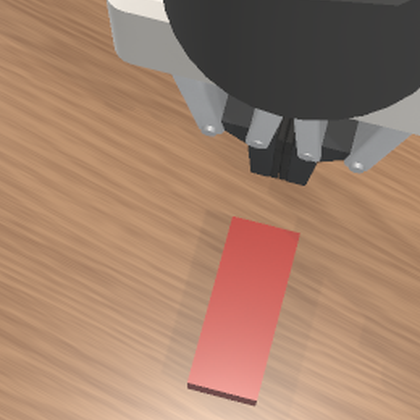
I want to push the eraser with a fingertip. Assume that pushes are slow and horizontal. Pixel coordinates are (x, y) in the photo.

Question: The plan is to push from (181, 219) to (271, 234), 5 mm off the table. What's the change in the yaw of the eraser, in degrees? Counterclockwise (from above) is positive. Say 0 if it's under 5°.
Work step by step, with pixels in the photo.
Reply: In the photo, it goes mostly right.
The center of mass is at (243, 311).
The push's line passes above the center of mass.
Pushing right, above the center of mass, turns it clockwise.
Answer: -38
